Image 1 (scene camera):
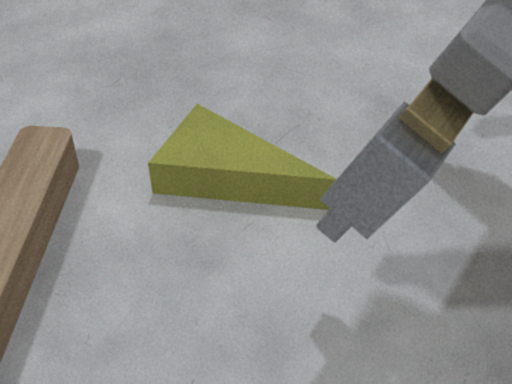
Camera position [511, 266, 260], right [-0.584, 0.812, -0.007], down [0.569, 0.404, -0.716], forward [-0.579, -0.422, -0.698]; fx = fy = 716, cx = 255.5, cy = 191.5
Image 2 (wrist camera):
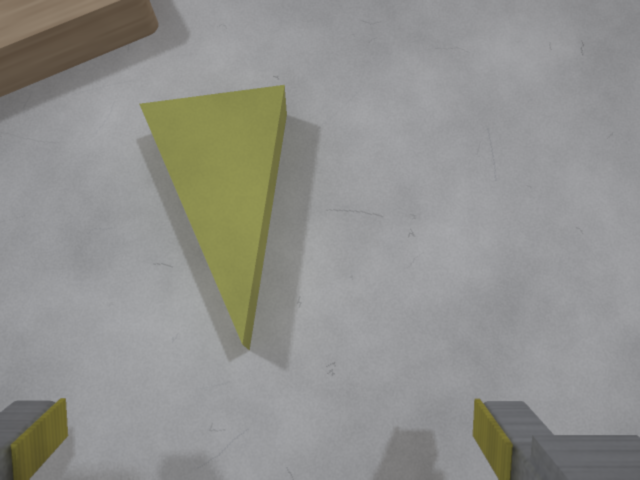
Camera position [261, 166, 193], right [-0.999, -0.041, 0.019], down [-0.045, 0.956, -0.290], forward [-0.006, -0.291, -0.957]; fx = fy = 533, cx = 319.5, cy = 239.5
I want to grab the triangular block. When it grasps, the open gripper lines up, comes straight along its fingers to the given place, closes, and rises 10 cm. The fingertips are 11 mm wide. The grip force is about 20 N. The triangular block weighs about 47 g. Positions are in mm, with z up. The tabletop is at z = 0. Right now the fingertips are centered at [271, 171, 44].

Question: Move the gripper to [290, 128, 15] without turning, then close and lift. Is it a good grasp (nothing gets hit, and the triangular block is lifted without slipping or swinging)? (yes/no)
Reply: yes
